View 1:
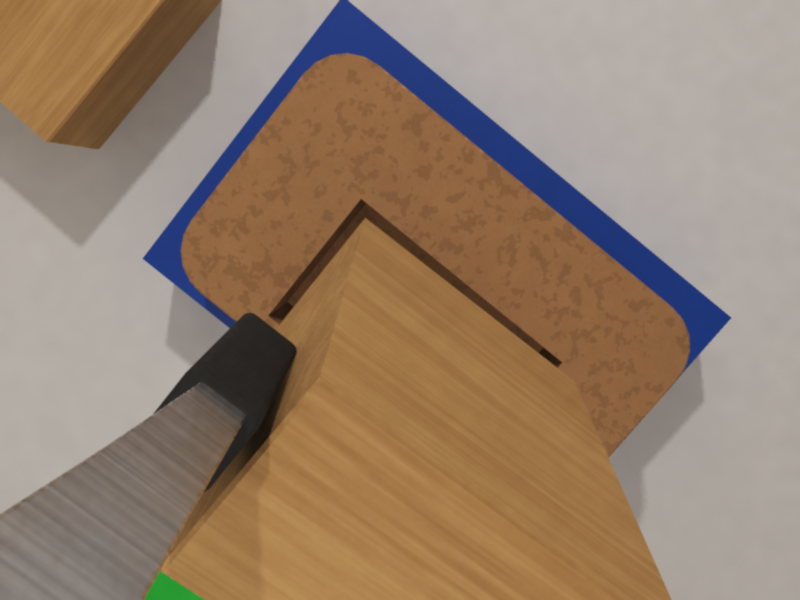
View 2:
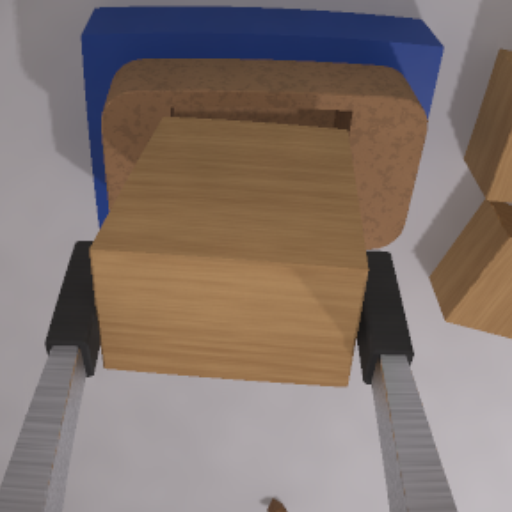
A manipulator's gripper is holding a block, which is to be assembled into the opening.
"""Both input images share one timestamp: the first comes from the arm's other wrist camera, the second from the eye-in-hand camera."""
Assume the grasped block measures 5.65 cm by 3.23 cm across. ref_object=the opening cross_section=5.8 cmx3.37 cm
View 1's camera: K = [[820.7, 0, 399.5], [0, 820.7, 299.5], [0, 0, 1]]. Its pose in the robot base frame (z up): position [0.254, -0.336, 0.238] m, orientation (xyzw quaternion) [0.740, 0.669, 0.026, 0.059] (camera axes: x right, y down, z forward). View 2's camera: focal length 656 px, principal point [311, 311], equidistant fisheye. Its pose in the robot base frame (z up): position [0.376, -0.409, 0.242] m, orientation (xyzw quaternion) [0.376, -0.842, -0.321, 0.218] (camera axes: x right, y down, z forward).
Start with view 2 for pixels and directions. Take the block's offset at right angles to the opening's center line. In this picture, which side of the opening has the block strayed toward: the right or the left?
It has strayed toward the left.
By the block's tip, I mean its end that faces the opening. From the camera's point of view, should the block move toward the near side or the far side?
Toward the far side.
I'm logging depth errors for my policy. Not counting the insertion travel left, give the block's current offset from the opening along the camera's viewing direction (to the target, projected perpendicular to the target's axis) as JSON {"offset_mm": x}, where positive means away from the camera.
{"offset_mm": -1}
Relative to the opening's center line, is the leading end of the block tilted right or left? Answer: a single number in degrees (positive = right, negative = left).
6
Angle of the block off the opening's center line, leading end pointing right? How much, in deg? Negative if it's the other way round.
6
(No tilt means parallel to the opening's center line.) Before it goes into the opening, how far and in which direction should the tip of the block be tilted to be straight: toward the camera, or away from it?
9° toward the camera
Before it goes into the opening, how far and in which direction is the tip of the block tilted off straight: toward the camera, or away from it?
9° away from the camera
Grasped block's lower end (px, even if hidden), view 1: [423, 356]
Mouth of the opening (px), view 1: [414, 339]
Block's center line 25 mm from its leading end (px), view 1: [424, 408]
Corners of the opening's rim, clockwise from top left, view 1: [361, 198], [562, 362], [466, 474], [268, 315]
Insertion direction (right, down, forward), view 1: [0.04, -0.12, 0.99]
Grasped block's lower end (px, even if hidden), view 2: [252, 168]
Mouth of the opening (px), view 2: [259, 152]
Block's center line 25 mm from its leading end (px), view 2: [245, 204]
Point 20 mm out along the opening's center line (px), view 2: [263, 186]
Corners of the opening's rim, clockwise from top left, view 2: [170, 107], [352, 110], [339, 195], [172, 194]
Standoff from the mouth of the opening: 10 mm
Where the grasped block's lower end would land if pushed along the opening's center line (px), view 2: [250, 152]
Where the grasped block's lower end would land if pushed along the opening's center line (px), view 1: [424, 348]
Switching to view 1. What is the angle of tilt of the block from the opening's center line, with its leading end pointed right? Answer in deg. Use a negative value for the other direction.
-1
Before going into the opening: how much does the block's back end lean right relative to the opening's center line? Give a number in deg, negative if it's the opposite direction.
1
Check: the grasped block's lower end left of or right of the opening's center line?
Right
